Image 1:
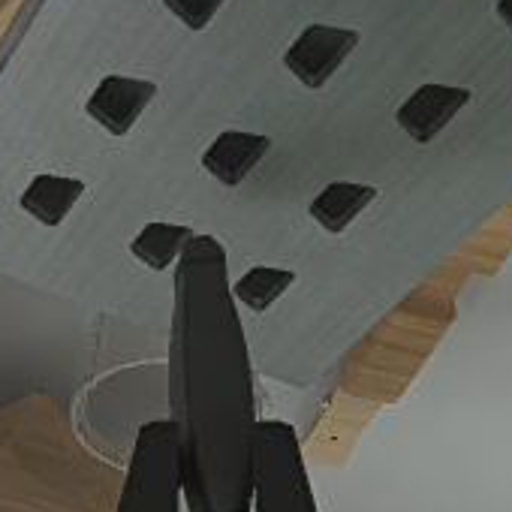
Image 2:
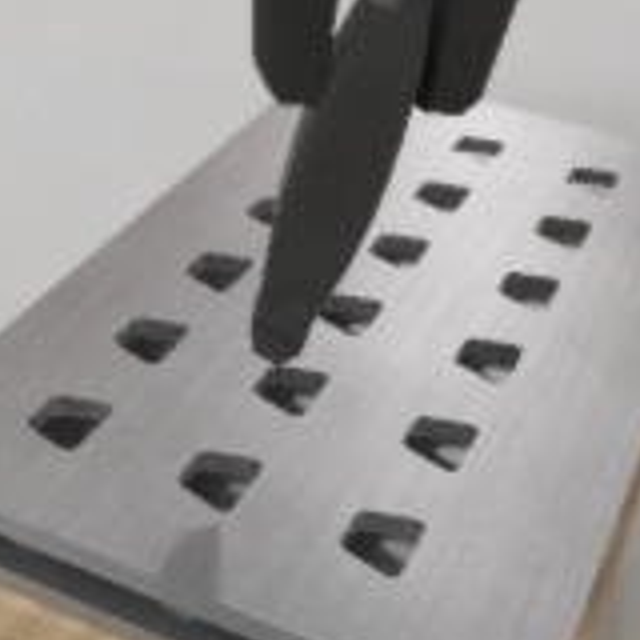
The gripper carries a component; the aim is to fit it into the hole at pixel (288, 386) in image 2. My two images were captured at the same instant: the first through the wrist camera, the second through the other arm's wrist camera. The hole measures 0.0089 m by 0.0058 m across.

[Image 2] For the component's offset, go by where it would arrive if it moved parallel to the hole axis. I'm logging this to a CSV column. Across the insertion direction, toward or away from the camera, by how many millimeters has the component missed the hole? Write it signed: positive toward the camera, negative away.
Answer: 7.1
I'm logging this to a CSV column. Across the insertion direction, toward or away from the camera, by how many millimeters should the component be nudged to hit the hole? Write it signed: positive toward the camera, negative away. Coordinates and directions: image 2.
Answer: -7.1
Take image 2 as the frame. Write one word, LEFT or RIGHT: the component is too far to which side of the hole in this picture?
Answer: LEFT
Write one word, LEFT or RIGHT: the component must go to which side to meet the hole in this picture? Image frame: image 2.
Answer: RIGHT
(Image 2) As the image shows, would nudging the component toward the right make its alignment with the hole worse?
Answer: No
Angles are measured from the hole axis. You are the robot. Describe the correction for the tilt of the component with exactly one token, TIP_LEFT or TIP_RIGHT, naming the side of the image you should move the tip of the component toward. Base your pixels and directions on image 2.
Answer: TIP_RIGHT
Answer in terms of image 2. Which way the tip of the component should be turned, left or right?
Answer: It should be turned to the right.
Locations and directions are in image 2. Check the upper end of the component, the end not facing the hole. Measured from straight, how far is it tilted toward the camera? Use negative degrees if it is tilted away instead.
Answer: 8°
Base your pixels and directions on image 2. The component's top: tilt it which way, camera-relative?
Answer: Away from the camera.
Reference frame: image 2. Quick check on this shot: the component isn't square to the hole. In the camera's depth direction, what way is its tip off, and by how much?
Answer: Away from the camera, 8°
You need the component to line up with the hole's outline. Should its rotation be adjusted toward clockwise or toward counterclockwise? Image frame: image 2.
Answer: It should be adjusted toward clockwise.
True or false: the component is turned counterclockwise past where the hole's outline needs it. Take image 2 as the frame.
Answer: True
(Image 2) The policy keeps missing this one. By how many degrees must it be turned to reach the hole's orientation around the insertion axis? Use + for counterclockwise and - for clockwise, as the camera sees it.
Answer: -18°
